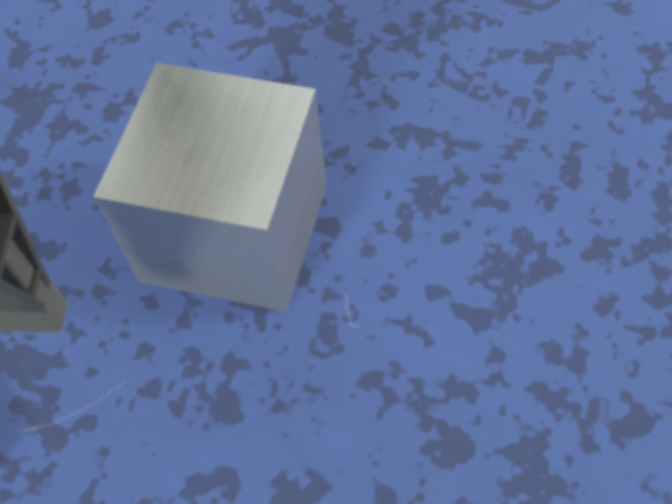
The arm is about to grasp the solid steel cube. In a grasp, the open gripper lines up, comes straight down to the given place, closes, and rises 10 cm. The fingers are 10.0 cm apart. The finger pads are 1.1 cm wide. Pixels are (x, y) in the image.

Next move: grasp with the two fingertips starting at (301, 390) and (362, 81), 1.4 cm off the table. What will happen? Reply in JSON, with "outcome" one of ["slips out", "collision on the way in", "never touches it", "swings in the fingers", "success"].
{"outcome": "slips out"}
